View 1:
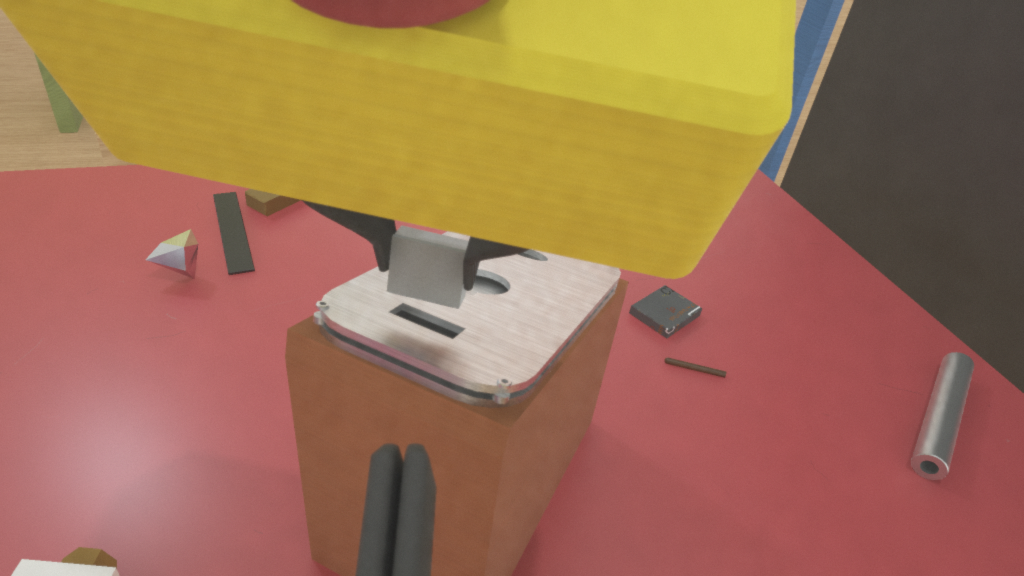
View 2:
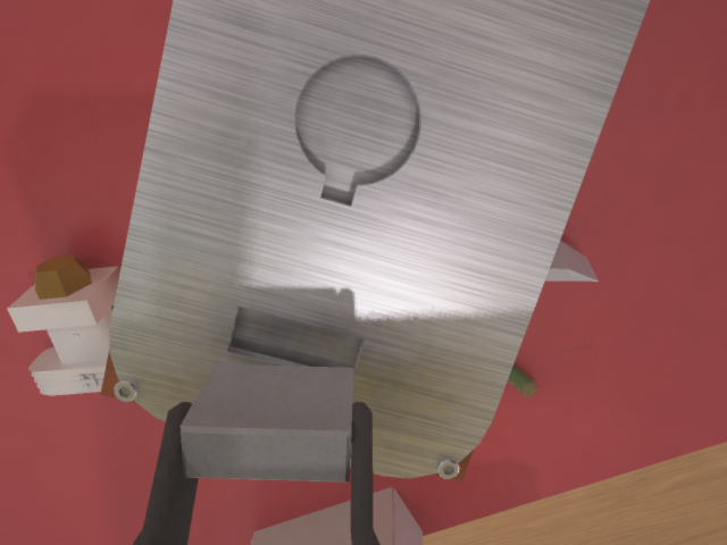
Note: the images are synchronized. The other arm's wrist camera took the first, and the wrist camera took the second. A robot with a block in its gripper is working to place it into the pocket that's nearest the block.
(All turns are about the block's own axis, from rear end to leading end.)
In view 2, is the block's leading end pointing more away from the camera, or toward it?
Away
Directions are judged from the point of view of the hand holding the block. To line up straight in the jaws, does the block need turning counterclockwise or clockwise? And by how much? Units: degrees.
Counterclockwise, 2 degrees
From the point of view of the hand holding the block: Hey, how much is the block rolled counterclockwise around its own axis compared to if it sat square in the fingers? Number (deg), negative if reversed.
-2
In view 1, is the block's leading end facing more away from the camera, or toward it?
Away
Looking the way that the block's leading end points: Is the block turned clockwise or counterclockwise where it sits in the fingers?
Clockwise
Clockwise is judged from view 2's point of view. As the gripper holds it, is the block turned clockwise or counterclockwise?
Clockwise
